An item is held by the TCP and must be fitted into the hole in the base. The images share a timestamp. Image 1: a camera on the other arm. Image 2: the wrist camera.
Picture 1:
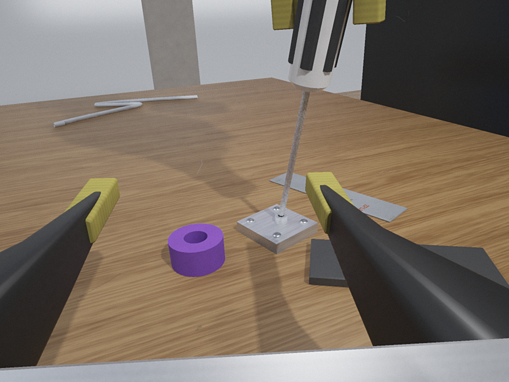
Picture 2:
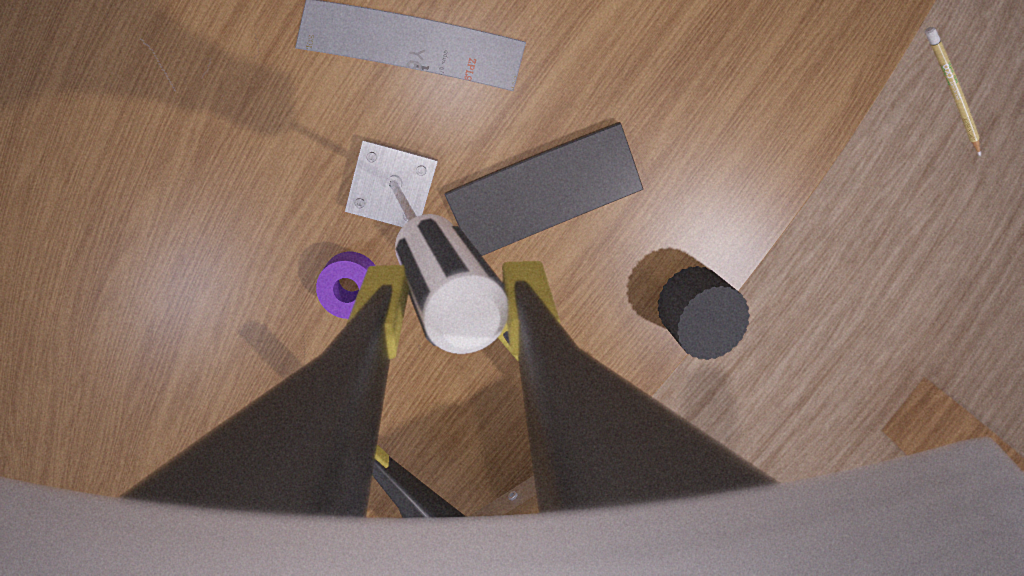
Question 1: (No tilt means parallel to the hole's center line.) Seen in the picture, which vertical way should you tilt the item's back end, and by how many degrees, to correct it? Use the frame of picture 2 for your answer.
Up, 4°
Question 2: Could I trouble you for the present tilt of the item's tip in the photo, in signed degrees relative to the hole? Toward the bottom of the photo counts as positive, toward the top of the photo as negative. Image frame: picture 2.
-4°
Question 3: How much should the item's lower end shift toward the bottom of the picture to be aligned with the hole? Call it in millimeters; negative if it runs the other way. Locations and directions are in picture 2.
0.2
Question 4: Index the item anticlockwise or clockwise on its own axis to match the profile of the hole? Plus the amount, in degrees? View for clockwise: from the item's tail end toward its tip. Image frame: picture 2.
Hard to tell from this view: somewhere between 26 deg clockwise and 5 deg anticlockwise. A closer look or another angle would help.
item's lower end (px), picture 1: [281, 214]
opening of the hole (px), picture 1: [281, 215]
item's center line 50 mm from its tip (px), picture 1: [298, 133]
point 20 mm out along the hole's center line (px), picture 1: [280, 182]
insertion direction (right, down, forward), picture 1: [0.04, 0.91, 0.41]
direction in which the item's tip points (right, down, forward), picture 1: [-0.12, 0.81, 0.57]
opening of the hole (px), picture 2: [393, 184]
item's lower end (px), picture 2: [393, 184]
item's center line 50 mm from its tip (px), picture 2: [413, 219]
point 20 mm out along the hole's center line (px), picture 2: [388, 193]
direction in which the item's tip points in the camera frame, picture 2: [-0.32, -0.41, 0.85]
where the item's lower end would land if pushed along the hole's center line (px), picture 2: [393, 183]
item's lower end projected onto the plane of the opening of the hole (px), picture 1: [281, 215]
